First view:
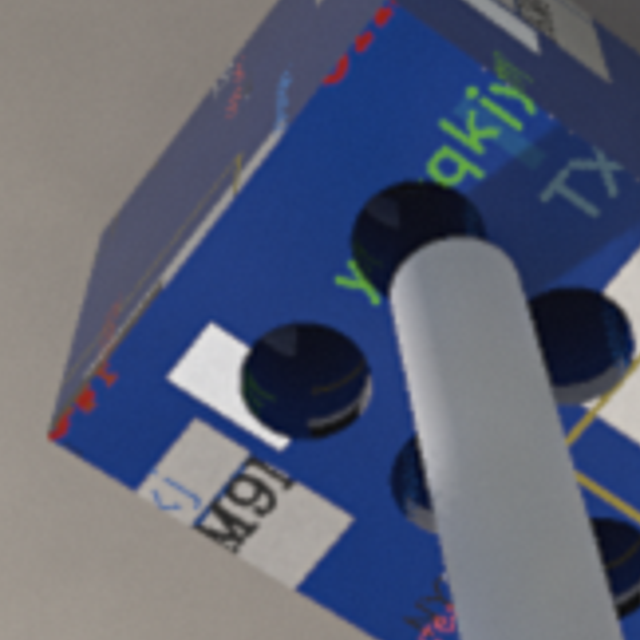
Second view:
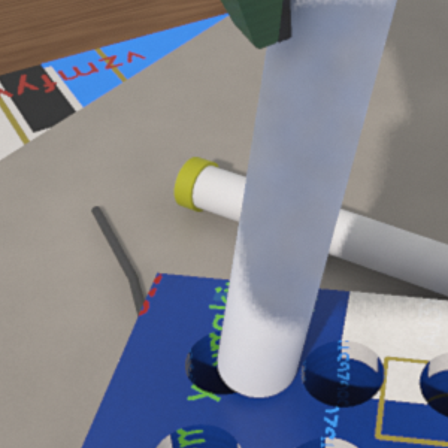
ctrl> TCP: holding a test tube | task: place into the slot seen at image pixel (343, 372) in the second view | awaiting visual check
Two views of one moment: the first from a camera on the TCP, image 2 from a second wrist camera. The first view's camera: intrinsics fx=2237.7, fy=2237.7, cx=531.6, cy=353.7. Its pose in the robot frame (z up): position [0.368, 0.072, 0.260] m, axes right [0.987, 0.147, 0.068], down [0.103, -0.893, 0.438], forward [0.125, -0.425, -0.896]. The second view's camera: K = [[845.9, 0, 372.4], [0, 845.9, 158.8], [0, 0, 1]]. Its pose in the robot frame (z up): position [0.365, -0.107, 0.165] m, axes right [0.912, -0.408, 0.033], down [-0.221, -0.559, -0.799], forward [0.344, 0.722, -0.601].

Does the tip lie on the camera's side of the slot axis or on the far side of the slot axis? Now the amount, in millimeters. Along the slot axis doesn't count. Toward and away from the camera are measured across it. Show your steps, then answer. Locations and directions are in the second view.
The second view: tip at (257, 365), slot at (343, 372)
The first view: tip at (454, 287), slot at (569, 346)
Let g be the gap along the axis, d the offset away from the second view's camera, and s the offset to the right in the second view
s ≈ -14.0 mm
In the second view it looks 1.0 mm out along the axis: 0.63 g + 0.78 d + 0.06 s = 1.0
In the first view it looks -8.0 mm out along the axis: 0.44 g - 0.71 d + 0.55 s = -8.0
Solving: g = 1.4 mm, d = 1.3 mm
Final answer: far side, 1.3 mm

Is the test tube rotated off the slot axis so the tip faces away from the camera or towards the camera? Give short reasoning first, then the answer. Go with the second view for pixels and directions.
If it were straight, the test tube would be seen about 40° from end-on
It's seen about 34° from end-on
Its rear end leans 40 - 34 = 6° towards the camera, so its tip points away from the camera
Final answer: away

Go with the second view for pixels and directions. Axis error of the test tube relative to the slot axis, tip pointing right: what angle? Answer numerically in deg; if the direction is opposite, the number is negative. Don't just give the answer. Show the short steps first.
Tip at (257, 365)
50 mm back along its center line: (305, 138)
If it were straight, that would be at (237, 108)
The difference has a component of 67.8 px right
At about 8.03 px/mm, that's 67.8 / 8.03 = 8.4 mm
Its rear end leans asin(8.4 / 50) = 10° that way, so its tip points left
Final answer: -10

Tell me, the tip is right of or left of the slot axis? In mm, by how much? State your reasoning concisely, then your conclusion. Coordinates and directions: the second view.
Tip at (257, 365), slot at (343, 372)
Gap along the axis ≈ 1.3 mm
Pushed straight in, it lands at (257, 370)
Its miss has a component of 85.6 px left
Scale that way ≈ 6.14 px/mm
Offset = 85.6 / 6.14 = 13.9 mm
Final answer: left, 13.9 mm
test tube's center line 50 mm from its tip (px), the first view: (538, 626)
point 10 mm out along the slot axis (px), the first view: (578, 390)
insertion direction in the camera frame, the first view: [-0.07, -0.44, 0.90]
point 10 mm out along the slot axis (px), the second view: (343, 331)
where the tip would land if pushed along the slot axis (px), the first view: (453, 281)
